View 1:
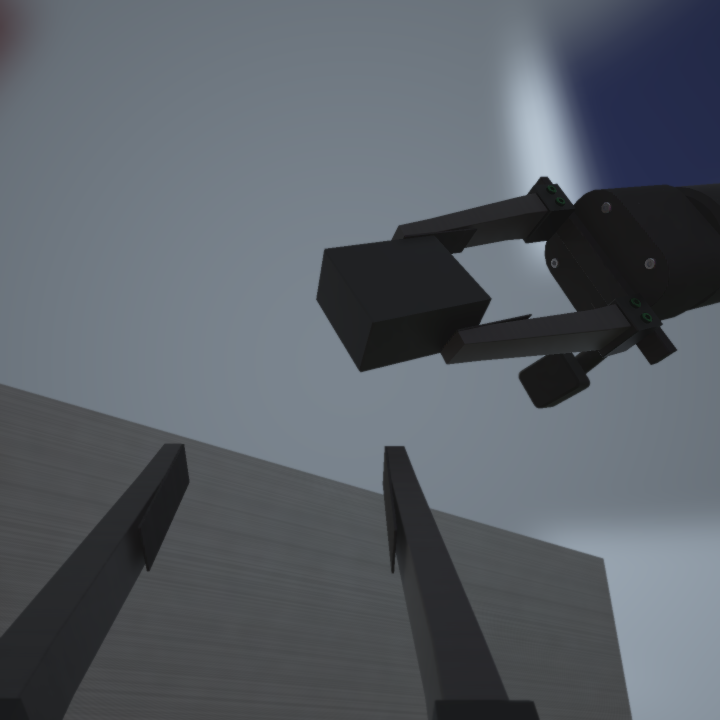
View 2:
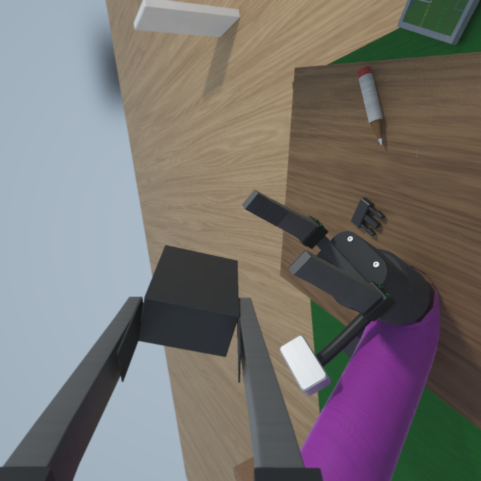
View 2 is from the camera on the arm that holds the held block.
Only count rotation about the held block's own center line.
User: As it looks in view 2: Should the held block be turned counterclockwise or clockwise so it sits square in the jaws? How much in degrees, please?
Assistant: Counterclockwise, 13.1 degrees
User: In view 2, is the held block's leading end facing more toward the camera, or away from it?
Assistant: Away
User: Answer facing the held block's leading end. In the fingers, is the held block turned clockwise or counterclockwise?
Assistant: Counterclockwise
